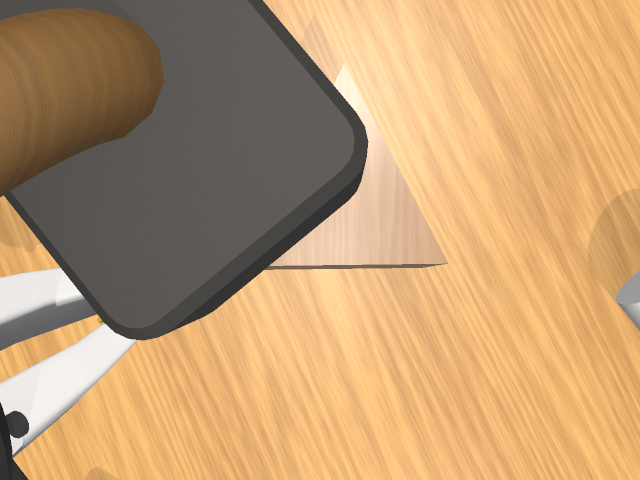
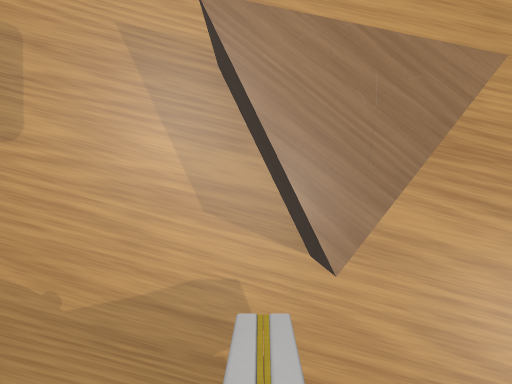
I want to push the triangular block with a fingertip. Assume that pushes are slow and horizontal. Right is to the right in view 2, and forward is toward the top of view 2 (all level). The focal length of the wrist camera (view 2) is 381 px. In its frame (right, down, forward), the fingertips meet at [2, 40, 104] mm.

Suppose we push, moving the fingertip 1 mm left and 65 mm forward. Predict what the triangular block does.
It slides, and turns clockwise by about 10° (seen from above).

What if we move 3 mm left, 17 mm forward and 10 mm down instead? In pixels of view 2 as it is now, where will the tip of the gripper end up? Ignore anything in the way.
[253, 268]

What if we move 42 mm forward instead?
[263, 185]
